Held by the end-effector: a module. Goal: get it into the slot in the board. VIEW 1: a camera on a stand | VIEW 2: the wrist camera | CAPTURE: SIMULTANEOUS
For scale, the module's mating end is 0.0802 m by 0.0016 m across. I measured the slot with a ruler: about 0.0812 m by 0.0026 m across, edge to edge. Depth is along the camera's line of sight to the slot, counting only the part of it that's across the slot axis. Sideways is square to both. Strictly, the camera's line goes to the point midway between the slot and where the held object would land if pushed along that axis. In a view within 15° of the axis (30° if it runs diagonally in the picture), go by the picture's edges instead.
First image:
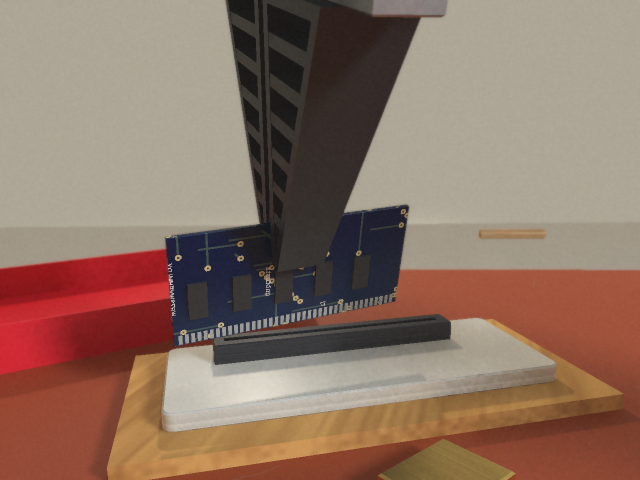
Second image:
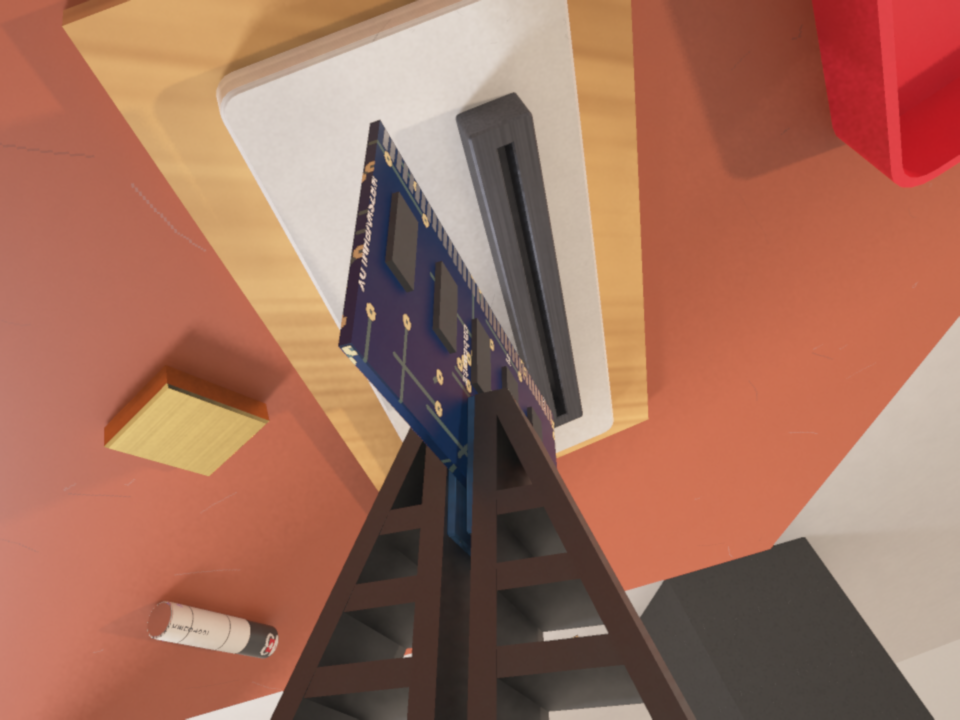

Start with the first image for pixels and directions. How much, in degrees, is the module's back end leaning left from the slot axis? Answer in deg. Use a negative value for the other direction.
-4

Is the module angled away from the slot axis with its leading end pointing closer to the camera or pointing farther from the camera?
Farther

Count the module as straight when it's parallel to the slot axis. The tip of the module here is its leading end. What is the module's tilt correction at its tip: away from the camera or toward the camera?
The tip needs 19° toward the camera.

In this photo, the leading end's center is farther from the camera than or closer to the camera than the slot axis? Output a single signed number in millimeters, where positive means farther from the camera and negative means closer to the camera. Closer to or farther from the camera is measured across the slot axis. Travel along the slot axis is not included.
-15.2

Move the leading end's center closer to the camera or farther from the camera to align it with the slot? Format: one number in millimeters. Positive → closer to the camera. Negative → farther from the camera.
-15.2

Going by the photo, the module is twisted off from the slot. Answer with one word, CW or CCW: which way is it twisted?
CCW

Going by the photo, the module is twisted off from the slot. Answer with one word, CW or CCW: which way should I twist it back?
CW

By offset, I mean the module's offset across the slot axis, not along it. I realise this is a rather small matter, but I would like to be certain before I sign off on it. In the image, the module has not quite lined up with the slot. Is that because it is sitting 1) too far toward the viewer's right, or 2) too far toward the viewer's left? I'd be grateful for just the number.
2

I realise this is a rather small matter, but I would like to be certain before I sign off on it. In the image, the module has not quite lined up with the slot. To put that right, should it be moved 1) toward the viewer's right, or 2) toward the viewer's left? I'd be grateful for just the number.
1

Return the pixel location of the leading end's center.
(292, 321)

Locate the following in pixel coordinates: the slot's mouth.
(334, 328)

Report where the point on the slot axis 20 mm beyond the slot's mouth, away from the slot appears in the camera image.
(333, 276)

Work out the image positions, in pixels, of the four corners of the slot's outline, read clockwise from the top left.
(226, 338), (431, 317), (434, 319), (227, 340)

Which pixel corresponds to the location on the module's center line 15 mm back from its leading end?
(293, 284)

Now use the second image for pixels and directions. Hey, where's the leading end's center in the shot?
(482, 301)

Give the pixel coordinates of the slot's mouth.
(539, 310)

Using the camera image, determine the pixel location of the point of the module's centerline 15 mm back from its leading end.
(483, 369)

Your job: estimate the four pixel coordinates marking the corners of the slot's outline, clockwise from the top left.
(498, 154), (513, 148), (566, 412), (557, 416)

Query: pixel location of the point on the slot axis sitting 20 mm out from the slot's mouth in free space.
(580, 380)

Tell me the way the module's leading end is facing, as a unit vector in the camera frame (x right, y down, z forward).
[0.00, -0.80, 0.60]

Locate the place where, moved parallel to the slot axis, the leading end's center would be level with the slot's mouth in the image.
(467, 271)

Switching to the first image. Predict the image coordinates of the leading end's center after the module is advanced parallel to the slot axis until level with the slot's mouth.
(293, 344)
